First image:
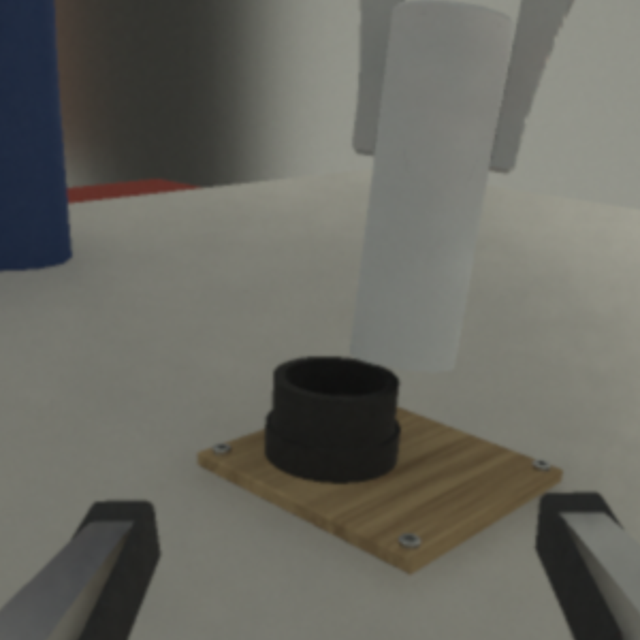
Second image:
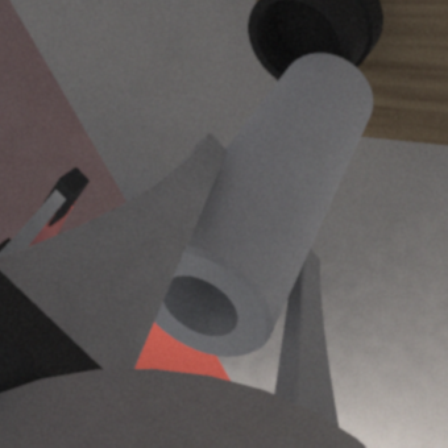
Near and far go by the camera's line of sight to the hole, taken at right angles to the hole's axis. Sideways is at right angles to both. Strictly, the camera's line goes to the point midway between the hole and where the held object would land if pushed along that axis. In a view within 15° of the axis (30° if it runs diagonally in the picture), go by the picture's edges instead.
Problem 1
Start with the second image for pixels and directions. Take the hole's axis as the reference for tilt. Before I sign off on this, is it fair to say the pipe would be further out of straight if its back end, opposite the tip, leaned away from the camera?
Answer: No
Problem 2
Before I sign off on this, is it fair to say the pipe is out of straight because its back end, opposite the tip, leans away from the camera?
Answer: No
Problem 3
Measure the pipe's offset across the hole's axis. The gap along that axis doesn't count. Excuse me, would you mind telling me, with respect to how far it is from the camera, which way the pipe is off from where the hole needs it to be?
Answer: Too far from the camera
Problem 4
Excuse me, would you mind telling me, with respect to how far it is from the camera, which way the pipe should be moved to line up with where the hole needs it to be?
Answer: Nearer the camera
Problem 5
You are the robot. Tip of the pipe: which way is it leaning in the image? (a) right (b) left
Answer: b
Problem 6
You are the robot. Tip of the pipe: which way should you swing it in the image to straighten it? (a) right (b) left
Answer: a
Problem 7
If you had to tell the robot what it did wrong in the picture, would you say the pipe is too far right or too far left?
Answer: I'd say it's too far right.
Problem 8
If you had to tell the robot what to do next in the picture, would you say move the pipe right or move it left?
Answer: I'd say move it left.
